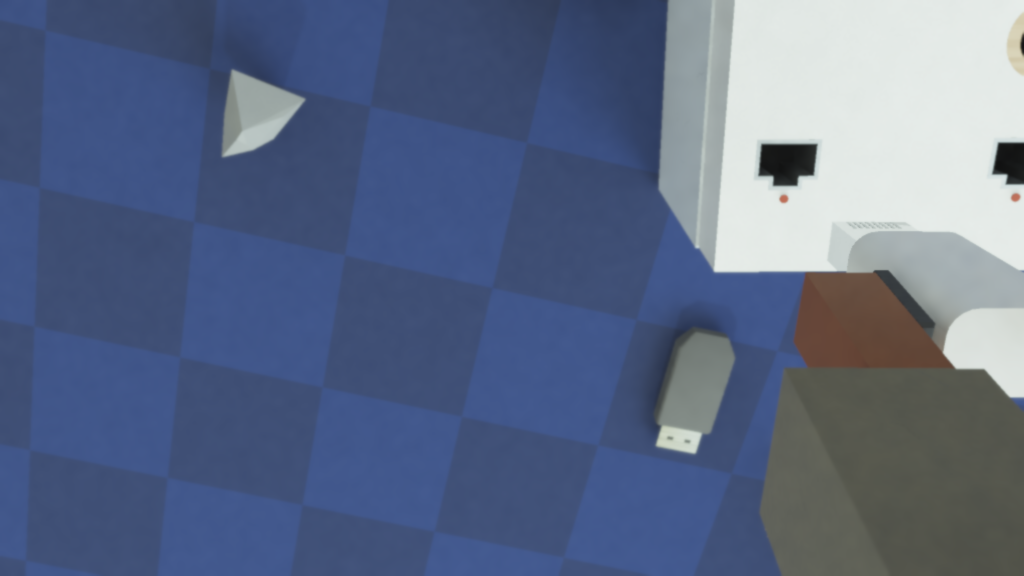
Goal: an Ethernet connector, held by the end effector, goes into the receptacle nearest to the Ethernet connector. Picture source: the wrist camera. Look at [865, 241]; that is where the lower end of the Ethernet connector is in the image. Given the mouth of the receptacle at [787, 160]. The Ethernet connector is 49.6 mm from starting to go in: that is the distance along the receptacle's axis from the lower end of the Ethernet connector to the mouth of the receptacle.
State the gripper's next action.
Move the Ethernet connector 1.6 mm right and 3.0 mm up in the image. Then slide it straight in.

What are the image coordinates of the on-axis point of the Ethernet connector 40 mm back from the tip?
[994, 341]

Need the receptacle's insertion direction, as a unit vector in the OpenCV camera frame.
[0.01, -0.35, 0.94]

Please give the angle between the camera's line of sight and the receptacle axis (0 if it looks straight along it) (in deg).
20.5°

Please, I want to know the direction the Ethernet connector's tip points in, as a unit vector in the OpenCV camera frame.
[0.01, -0.35, 0.94]

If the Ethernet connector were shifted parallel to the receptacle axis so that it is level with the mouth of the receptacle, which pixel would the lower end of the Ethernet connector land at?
[778, 173]

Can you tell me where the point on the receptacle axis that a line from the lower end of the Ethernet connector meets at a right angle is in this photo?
[878, 223]
